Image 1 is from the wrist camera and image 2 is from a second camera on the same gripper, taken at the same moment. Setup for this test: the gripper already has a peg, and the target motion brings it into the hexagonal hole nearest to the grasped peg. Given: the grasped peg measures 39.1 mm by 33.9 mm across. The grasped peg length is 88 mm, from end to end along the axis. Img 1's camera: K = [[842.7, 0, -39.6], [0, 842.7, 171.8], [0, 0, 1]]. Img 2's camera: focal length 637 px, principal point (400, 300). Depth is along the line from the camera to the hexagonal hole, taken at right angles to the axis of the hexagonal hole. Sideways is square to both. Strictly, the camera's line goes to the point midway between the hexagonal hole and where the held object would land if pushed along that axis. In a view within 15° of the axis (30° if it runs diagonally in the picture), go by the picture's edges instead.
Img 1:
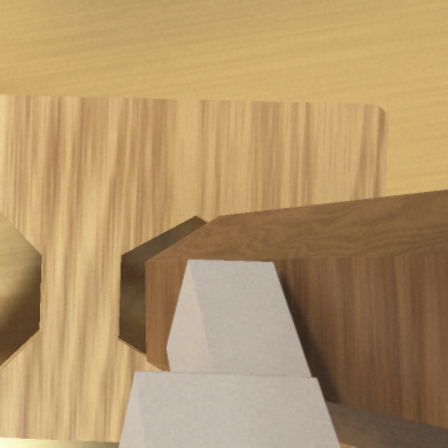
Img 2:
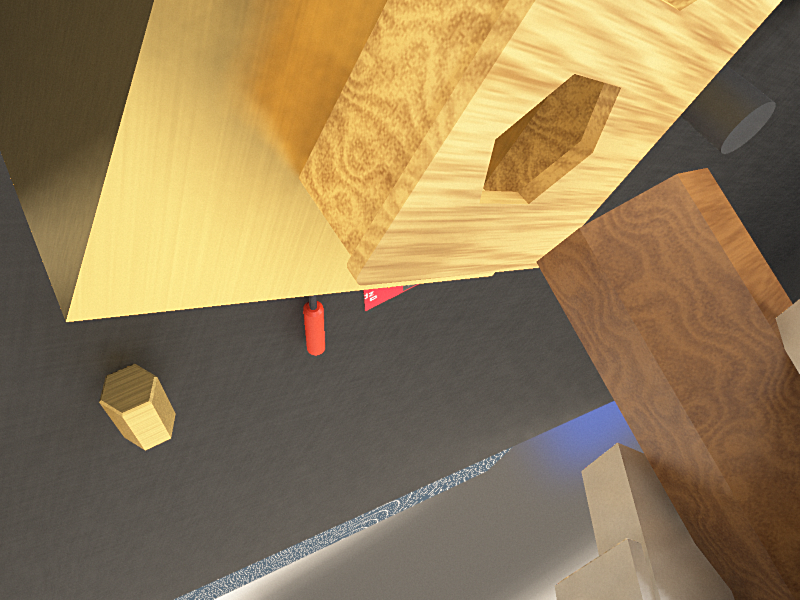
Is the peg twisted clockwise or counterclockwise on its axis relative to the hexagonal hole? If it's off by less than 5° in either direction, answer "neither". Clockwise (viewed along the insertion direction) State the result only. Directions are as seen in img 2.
neither
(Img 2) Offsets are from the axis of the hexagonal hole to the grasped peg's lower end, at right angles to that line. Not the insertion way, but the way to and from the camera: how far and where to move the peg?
1.6 mm closer to the camera
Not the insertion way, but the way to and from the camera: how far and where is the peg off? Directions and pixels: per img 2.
1.6 mm too far from the camera
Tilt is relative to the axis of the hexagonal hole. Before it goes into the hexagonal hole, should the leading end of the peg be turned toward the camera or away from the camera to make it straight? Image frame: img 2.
away
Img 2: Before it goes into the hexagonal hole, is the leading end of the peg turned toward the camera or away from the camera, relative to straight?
toward
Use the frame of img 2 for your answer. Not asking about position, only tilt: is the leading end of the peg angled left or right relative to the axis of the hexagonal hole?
Right
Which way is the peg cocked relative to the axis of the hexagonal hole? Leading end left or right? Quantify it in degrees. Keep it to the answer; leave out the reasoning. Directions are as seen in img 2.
Right, 12°
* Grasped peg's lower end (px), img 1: (221, 311)
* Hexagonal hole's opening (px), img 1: (194, 300)
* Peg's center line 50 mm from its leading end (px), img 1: (406, 326)
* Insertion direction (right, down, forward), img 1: [0.03, -0.02, 1.00]
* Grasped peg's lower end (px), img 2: (619, 216)
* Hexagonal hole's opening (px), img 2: (548, 146)
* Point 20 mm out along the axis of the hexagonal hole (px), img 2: (607, 207)
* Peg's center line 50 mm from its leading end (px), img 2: (746, 431)
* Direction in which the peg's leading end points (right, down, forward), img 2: [-0.46, -0.88, 0.15]
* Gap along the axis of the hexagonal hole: 2.27 cm
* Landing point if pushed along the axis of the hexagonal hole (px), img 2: (552, 147)
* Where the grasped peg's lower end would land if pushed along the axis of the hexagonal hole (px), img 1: (194, 292)
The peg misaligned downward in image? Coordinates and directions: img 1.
No
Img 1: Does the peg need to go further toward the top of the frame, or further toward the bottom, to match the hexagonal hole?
Further toward the bottom
